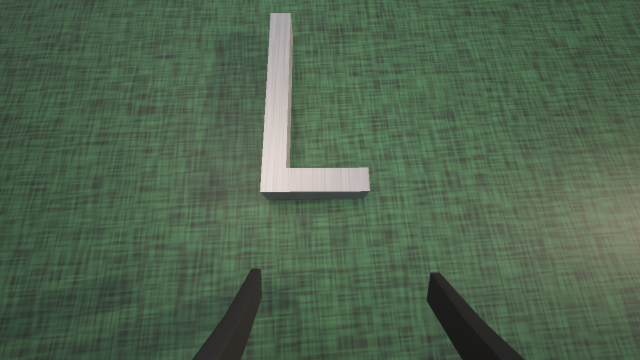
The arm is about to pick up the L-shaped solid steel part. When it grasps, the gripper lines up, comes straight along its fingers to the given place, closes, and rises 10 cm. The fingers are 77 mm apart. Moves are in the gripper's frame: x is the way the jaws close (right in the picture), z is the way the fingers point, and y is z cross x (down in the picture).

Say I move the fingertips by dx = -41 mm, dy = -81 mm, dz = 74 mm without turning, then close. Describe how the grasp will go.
It's held firmly, and lifts cleanly.

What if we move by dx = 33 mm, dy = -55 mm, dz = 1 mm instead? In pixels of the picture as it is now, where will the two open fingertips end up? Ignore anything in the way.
[338, 166] and [523, 171]

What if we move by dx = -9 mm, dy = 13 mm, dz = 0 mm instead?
[243, 306] and [406, 309]

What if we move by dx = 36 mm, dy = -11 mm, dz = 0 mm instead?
[340, 263] and [510, 267]
